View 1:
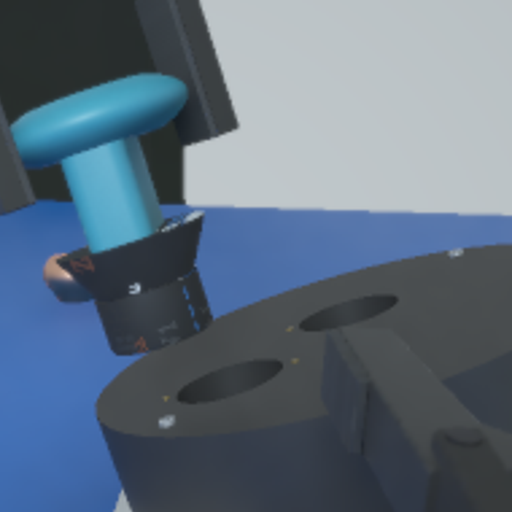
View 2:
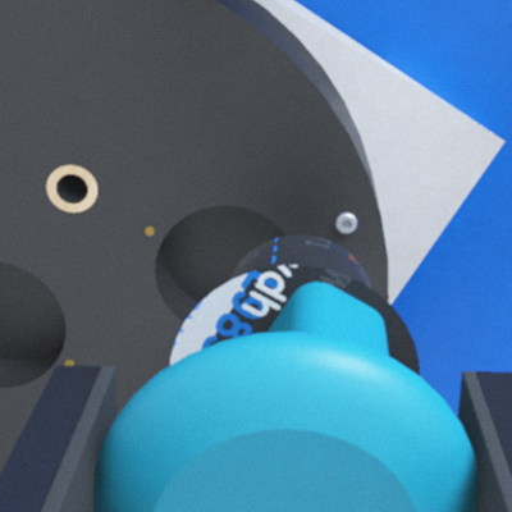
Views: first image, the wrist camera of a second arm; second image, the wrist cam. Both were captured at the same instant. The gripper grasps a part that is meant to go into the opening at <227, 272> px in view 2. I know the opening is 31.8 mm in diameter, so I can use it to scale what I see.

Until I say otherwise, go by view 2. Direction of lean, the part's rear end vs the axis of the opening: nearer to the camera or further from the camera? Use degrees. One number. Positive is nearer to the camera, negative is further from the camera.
-0.4
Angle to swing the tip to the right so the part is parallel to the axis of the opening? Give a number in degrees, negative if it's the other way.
-0.9
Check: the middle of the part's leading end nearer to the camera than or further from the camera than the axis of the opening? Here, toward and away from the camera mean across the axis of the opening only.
Nearer
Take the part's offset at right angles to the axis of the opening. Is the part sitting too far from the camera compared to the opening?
No
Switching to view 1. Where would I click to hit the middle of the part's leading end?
(162, 337)
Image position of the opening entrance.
(229, 380)
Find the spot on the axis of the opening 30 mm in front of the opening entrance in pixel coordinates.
(196, 282)
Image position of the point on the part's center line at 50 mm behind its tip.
(104, 159)
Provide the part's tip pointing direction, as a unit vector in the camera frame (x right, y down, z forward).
[0.32, 0.93, 0.18]
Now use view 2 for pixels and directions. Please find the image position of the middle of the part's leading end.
(299, 299)
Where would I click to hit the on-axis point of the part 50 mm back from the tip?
(290, 460)
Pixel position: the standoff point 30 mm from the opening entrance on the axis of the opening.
(212, 340)
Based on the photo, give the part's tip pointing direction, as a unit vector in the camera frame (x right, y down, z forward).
[-0.03, -0.29, 0.96]
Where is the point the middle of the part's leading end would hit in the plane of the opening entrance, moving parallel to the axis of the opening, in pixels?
(300, 257)
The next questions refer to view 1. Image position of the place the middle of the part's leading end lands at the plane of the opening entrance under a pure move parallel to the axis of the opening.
(185, 404)
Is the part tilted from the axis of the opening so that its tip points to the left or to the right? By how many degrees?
Left, 0.7°
